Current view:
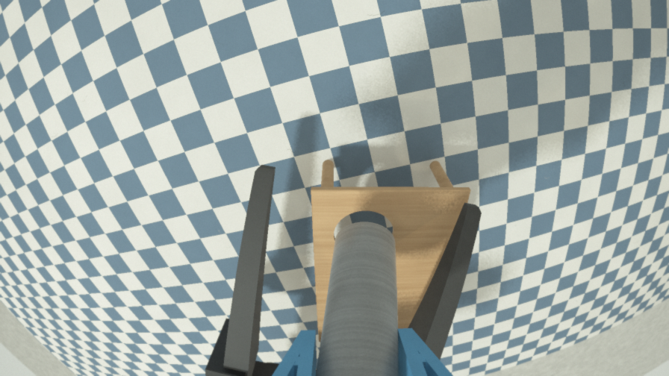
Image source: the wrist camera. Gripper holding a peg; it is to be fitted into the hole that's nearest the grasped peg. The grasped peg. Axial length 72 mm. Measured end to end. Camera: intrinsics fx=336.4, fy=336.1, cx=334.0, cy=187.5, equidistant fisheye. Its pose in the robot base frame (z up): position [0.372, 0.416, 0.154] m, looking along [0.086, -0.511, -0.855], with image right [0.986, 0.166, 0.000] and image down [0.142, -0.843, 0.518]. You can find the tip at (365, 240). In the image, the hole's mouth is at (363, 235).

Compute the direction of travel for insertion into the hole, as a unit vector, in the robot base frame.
[0.00, 0.00, -1.00]
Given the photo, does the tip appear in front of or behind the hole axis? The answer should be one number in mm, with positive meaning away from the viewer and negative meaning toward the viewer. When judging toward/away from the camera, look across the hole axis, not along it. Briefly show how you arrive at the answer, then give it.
Tip at (365, 240), hole at (363, 235)
Gap along the axis ≈ 3.1 mm
Pushed straight in, it lands at (364, 235)
Its miss has a component of 0.2 px away from the viewer
Scale that way ≈ 1.99 px/mm
Offset = 0.2 / 1.99 = 0.1 mm
Answer: 0.1
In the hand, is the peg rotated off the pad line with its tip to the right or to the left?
right
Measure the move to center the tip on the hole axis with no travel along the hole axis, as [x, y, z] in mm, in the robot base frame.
[-0.3, 0.0, 0.0]
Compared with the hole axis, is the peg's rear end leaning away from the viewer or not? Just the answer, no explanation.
yes
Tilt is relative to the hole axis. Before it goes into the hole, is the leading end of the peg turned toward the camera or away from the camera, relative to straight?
toward
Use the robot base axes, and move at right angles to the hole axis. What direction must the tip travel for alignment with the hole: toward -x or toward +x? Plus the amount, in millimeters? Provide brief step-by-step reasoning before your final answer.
Move to the right ≈ -0.2 mm, along [0.95, 0.30, 0.00]
Move away from the viewer ≈ -0.1 mm, along [0.30, -0.95, 0.00]
x: -0.2 × 0.95 + -0.1 × 0.3 = -0.2 mm
Answer: 0.2 mm -x
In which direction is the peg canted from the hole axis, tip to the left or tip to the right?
right
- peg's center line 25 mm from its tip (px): (362, 294)
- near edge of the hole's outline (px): (361, 210)
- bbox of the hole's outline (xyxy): [334, 210, 393, 257]
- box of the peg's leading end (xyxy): [340, 222, 389, 256]
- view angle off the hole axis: 40°
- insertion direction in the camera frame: [0.00, -0.52, 0.86]
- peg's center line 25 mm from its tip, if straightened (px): (370, 289)
